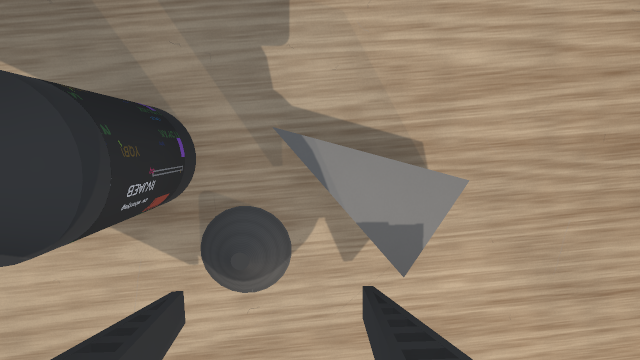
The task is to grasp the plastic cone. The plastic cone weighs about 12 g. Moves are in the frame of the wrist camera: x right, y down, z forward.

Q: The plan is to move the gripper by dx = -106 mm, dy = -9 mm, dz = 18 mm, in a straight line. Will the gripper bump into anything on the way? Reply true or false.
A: false
